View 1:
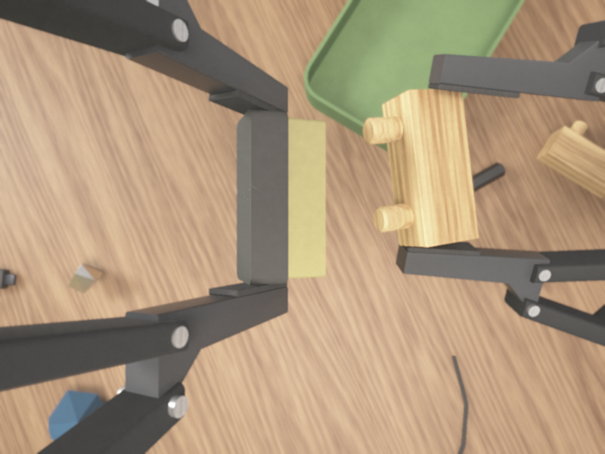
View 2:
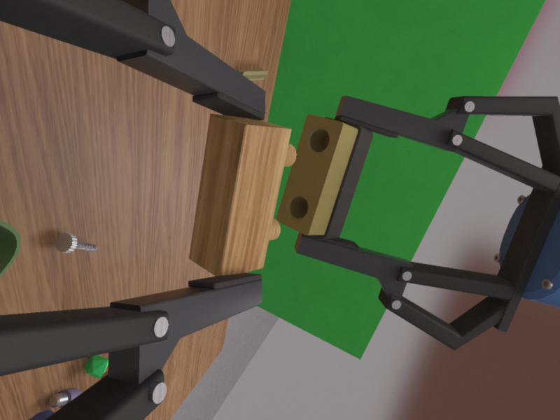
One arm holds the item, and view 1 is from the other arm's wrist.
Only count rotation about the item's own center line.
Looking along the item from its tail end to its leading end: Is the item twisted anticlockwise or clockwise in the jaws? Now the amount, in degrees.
Clockwise, 20°
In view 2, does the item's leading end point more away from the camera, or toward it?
Away
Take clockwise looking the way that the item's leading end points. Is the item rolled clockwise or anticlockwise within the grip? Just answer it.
Clockwise
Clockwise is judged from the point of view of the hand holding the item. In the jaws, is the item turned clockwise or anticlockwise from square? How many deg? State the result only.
Clockwise, 20°
